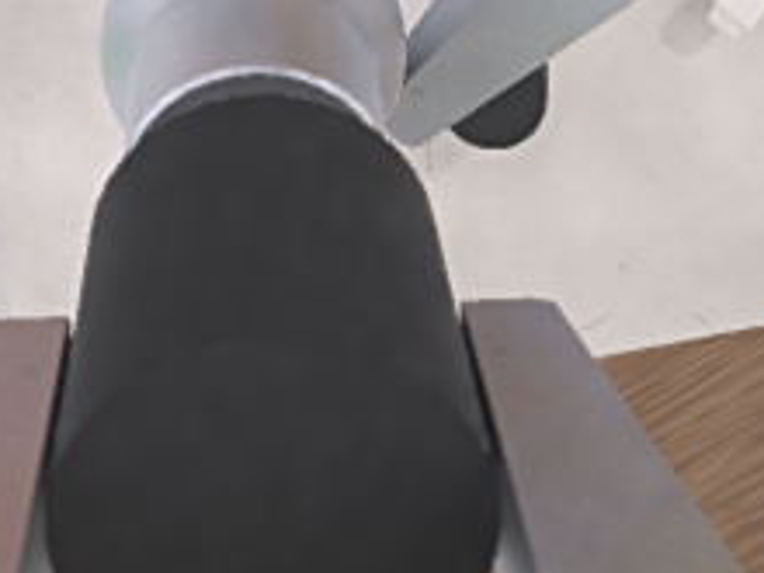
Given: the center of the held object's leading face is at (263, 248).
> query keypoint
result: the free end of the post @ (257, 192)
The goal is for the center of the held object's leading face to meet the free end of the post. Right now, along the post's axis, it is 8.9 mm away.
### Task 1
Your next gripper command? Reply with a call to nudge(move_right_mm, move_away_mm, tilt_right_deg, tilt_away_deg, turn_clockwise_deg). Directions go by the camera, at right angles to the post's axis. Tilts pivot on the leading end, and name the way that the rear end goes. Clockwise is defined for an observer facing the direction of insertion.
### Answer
nudge(-0.4, 0.2, 0, 0, 0)

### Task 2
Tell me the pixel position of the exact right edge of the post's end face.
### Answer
(390, 187)

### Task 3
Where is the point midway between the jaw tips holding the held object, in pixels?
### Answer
(266, 329)

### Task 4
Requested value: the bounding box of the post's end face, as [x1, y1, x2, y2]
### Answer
[124, 73, 390, 305]

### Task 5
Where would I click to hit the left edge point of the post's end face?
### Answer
(124, 197)

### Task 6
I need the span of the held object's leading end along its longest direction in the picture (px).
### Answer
346 px

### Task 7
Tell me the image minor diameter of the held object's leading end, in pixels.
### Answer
297 px

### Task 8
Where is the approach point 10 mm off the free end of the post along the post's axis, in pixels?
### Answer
(259, 257)

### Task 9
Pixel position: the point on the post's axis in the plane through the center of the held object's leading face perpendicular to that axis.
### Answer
(259, 250)
